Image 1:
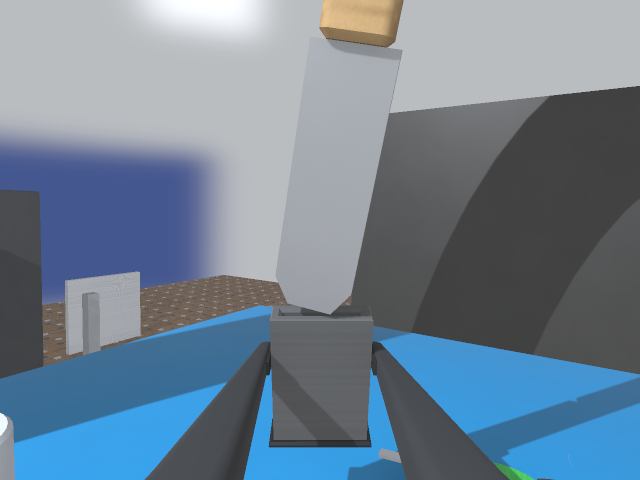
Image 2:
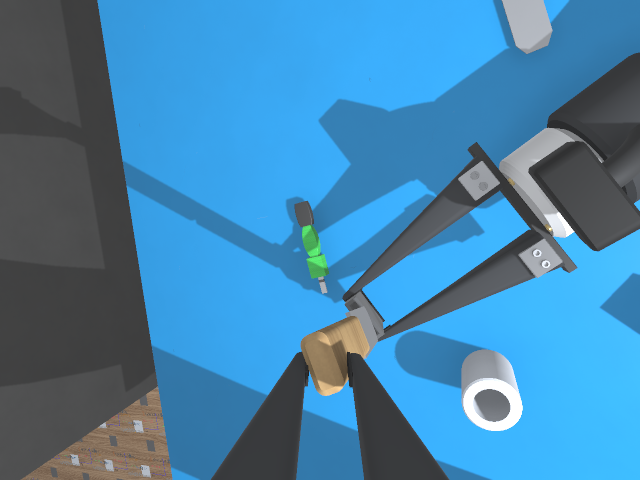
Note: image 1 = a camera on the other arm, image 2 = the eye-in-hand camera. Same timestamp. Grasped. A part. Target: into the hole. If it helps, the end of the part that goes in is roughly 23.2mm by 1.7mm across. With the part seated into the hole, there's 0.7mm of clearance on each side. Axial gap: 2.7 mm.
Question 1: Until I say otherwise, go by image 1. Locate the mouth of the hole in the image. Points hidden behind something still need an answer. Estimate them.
[321, 312]
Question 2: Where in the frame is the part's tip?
[308, 308]
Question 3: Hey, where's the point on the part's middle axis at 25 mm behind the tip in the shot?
[322, 229]
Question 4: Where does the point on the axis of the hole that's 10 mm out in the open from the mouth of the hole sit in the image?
[321, 282]
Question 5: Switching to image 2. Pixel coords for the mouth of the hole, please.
[364, 319]
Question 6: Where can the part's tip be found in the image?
[371, 322]
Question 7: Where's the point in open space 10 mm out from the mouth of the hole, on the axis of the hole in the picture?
[364, 322]
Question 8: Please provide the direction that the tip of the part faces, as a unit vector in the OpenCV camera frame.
[0.22, 0.11, 0.97]
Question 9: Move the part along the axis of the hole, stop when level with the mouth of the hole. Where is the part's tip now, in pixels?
[371, 321]
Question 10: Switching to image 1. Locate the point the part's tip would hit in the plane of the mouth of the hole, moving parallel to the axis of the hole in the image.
[308, 316]
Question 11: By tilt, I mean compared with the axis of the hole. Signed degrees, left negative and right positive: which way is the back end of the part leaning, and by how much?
+9°
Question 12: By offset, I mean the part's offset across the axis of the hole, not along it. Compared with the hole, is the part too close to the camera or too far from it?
Too close
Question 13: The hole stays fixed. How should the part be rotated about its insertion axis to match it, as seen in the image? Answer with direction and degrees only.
counterclockwise 14 degrees
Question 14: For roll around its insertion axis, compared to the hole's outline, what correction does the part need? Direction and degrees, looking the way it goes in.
Counterclockwise 14°
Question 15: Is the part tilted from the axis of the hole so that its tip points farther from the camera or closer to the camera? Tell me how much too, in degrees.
1° closer
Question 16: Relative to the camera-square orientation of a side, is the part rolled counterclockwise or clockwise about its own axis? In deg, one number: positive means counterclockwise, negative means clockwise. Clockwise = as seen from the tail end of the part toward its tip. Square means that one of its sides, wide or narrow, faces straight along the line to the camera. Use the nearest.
-10
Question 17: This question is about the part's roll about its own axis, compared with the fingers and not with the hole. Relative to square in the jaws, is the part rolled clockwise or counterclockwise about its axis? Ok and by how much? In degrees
23° counterclockwise
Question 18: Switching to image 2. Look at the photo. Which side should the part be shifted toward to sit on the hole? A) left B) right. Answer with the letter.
A
